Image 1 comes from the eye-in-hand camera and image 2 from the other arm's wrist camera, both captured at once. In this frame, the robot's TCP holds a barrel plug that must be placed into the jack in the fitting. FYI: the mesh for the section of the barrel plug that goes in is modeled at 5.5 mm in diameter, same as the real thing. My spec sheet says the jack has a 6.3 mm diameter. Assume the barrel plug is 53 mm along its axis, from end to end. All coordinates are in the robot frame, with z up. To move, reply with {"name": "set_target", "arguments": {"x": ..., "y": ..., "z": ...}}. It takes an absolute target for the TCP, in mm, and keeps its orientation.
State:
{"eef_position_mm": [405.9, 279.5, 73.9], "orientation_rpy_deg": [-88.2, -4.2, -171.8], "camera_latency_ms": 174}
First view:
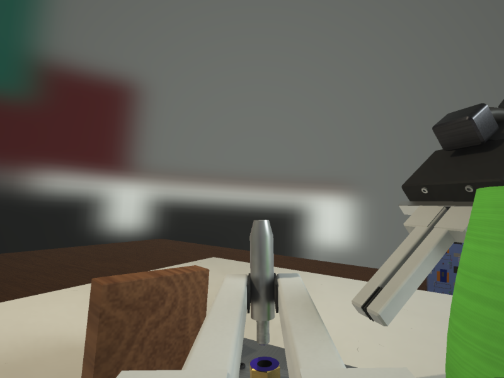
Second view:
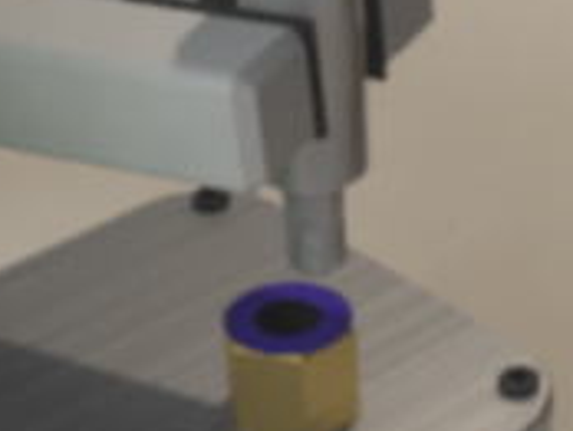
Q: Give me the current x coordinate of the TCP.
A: 405.9
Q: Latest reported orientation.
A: [-88.2, -4.2, -171.8]
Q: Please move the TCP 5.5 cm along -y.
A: {"name": "set_target", "arguments": {"x": 405.9, "y": 224.5, "z": 73.9}}
